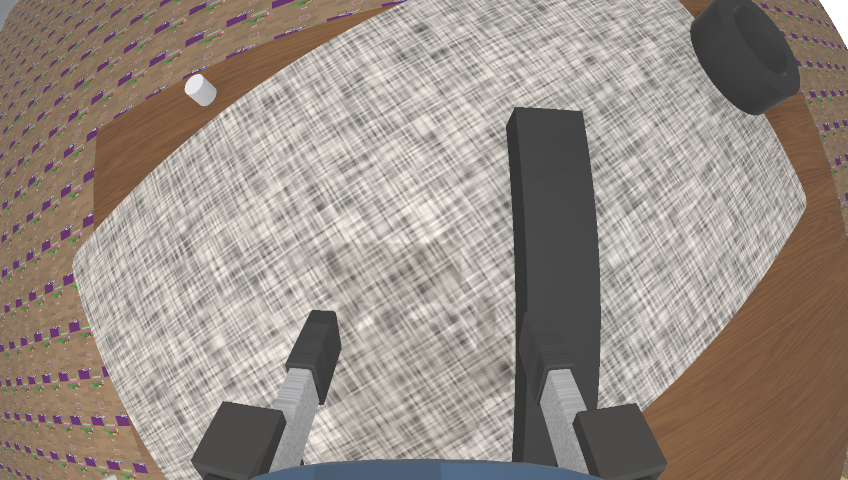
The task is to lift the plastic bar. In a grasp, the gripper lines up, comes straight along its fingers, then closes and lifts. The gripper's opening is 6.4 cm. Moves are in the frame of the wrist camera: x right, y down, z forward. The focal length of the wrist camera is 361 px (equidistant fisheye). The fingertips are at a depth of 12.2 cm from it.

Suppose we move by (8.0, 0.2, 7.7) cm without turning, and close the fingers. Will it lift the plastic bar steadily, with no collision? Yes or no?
Yes
